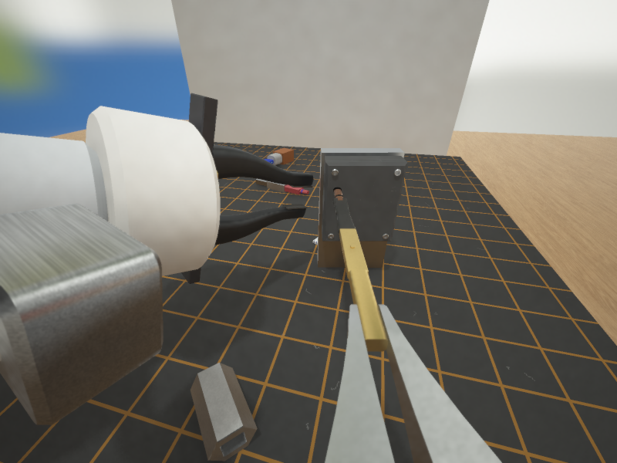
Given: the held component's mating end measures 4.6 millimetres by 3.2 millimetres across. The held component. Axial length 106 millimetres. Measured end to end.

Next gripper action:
It's lined up and straight, so slide it straight in.
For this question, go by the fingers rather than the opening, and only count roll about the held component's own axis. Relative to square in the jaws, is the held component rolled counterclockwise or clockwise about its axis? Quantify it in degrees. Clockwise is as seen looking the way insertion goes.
Can't tell exactly from this view: probably between 4° clockwise and 30° counterclockwise. I'd look again from closer, or from another side.
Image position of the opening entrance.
(337, 190)
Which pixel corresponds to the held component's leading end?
(337, 191)
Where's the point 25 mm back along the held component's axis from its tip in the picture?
(342, 210)
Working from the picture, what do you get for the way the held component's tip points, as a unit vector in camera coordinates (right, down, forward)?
[0.02, -0.53, 0.85]
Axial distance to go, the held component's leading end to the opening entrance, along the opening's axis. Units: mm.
2.0 mm
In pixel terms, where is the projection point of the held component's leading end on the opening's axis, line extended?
(337, 191)
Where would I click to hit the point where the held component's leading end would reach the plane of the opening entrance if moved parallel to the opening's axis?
(337, 190)
